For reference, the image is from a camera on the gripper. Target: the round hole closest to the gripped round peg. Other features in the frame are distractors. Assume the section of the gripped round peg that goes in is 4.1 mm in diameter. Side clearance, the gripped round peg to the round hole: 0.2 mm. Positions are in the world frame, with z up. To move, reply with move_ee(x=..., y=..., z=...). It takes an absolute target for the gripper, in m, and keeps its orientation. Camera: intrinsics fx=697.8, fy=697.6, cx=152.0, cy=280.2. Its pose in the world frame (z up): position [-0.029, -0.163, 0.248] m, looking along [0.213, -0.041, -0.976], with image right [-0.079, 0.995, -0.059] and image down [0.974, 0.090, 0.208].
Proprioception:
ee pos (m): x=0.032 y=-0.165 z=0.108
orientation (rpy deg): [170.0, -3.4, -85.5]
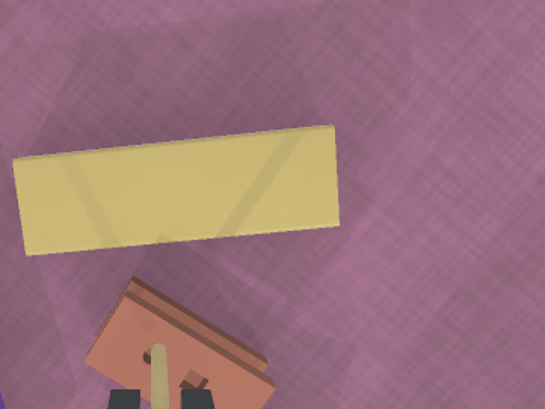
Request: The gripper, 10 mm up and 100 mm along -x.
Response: move_ee(x=-0.068, y=-0.165, z=0.118)
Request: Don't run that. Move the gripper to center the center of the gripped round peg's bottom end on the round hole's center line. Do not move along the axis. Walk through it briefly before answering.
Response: Now at x=0.032 y=-0.165 z=0.108
Move by x=0.003 y=-0.002 z=0.000
x: 0.032 + 0.003 = 0.035
y: -0.165 - 0.002 = -0.167
z: 0.108 + 0.000 = 0.108
Answer: move_ee(x=0.035, y=-0.167, z=0.108)
